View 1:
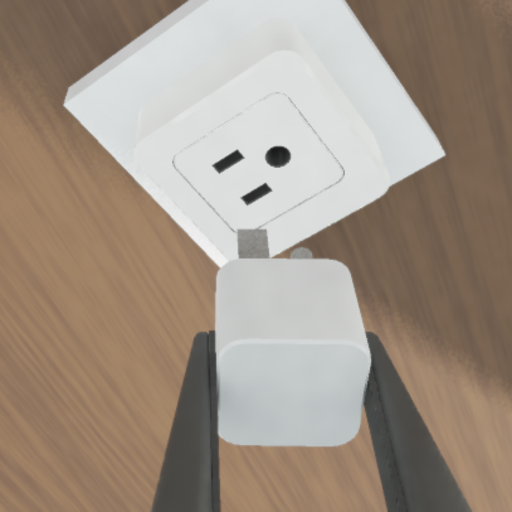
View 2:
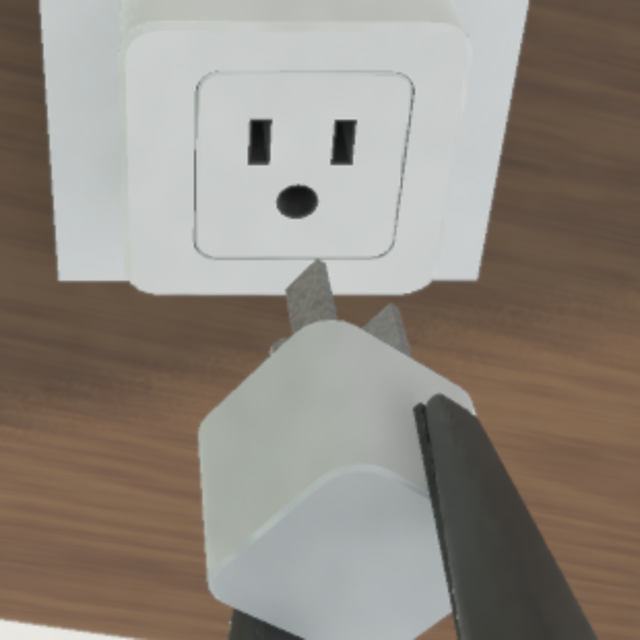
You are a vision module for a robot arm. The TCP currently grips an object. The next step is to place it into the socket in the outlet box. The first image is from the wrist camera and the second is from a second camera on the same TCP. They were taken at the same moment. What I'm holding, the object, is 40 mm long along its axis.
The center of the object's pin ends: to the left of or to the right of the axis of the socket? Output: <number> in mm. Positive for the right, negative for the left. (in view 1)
1.1

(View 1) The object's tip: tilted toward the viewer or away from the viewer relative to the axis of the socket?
Away

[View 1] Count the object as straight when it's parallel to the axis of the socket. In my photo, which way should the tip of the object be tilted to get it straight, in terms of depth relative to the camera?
Toward the camera

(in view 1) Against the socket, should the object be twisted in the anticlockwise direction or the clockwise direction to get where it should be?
anticlockwise

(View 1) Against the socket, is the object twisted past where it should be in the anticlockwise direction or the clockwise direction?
clockwise

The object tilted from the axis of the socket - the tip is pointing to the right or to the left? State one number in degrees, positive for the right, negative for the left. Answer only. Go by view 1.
0
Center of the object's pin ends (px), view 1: x=274, y=254
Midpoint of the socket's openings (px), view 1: x=258, y=168
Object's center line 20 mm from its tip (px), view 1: x=281, y=318
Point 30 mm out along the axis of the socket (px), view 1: x=267, y=242
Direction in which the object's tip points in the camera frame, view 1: [0.02, -0.53, 0.85]
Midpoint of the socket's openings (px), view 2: x=299, y=170
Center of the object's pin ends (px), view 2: x=316, y=320
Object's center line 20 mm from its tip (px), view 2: x=337, y=433
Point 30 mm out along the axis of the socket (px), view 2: x=318, y=295
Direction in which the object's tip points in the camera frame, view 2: [-0.05, -0.59, 0.81]
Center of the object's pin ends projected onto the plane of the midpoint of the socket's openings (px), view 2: x=295, y=175
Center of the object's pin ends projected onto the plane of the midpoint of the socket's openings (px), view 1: x=263, y=168

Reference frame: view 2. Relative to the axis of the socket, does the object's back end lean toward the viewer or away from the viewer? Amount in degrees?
1° away

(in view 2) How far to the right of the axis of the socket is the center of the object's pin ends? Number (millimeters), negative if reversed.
-0.8
